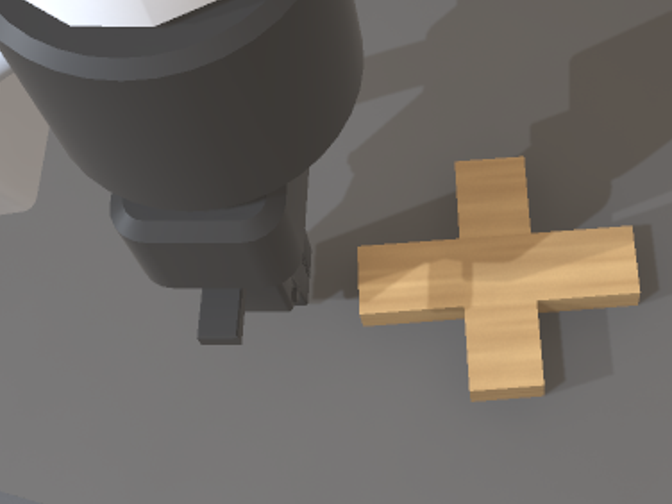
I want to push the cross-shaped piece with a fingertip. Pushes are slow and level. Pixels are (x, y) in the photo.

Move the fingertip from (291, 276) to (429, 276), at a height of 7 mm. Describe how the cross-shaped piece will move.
It slides along with almost no turn.
